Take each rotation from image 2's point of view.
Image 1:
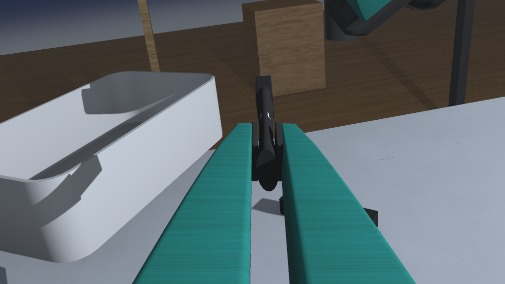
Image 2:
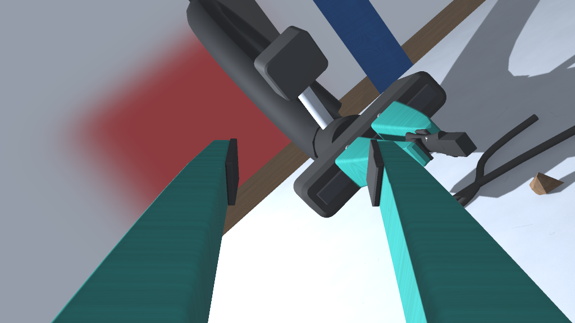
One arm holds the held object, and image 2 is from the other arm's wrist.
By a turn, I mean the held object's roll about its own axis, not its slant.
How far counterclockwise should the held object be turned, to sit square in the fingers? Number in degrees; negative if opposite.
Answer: 6
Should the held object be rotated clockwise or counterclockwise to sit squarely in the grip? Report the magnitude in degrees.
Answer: 6° counterclockwise
